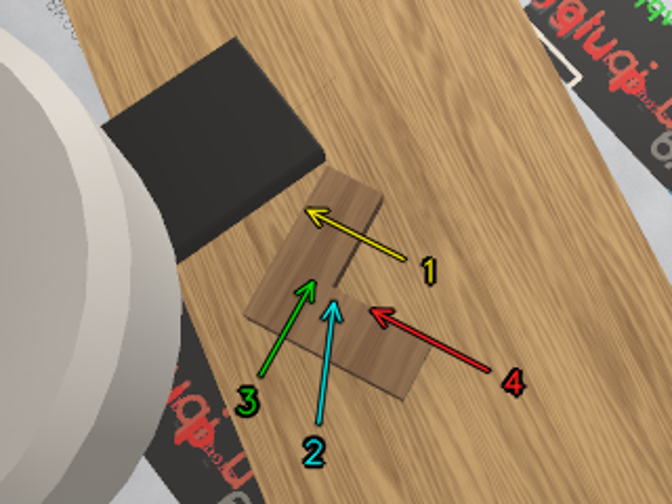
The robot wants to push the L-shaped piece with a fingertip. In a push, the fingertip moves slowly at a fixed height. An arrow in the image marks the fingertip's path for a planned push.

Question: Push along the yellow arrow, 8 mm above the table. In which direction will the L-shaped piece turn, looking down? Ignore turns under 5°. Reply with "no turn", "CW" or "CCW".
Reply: CCW
